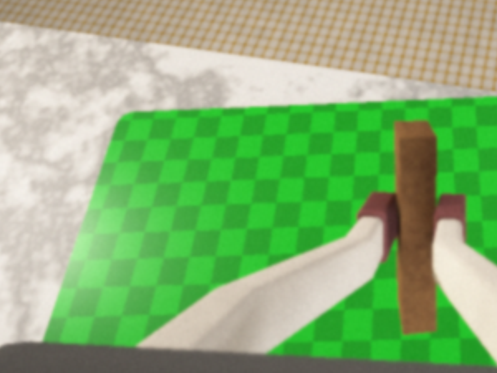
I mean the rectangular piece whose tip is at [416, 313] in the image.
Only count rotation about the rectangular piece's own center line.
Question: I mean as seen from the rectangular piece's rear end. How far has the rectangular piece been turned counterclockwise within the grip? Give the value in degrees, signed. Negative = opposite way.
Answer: +14
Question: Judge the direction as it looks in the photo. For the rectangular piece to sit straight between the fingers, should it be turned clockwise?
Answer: yes
